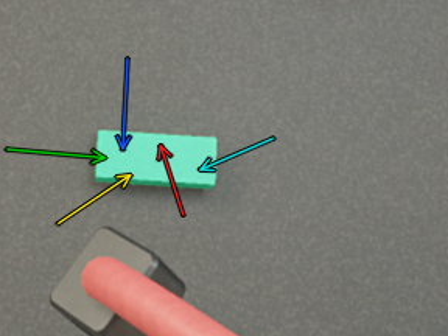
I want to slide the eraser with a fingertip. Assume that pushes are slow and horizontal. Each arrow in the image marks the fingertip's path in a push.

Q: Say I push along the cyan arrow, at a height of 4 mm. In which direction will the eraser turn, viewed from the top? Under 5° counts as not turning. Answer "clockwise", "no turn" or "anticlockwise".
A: clockwise

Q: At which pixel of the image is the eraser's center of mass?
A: (155, 160)

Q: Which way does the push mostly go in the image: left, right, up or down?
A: left

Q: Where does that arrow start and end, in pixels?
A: From (273, 138) to (200, 169)
